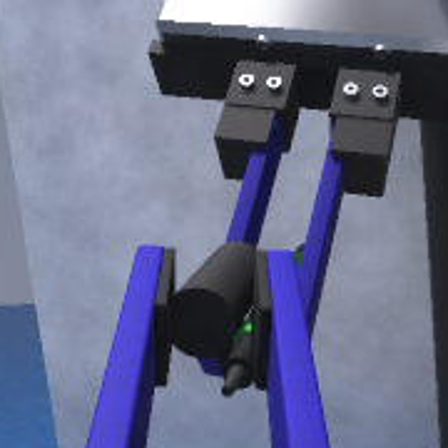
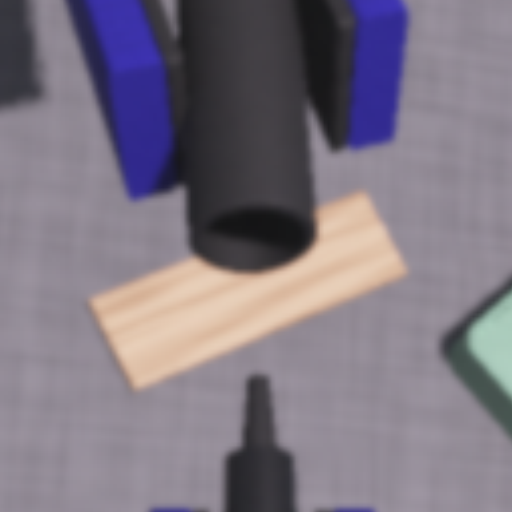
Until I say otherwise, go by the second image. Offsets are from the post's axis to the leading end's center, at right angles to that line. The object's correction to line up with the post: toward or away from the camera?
Away
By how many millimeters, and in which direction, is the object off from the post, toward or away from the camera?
28 mm toward the camera
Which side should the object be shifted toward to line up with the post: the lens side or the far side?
the far side
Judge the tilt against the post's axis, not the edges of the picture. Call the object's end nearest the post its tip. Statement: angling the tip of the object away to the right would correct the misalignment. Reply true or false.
false
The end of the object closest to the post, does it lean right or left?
It leans right.
